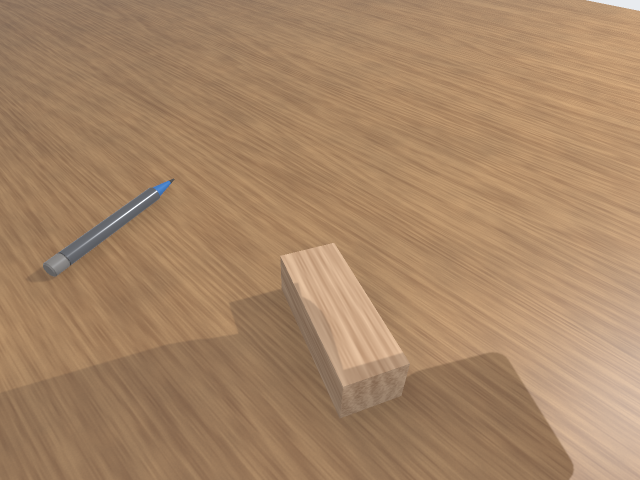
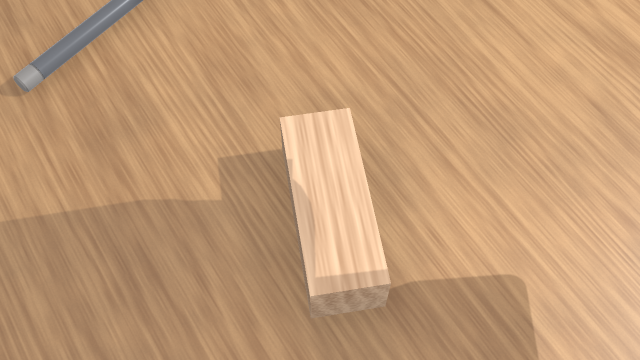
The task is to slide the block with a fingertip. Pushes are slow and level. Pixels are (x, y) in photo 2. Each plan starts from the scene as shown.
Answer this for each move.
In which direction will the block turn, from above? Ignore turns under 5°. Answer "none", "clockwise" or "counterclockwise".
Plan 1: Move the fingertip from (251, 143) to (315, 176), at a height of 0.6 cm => clockwise
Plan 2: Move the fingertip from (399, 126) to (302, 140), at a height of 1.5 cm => counterclockwise
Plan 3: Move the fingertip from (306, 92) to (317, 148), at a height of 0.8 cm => none
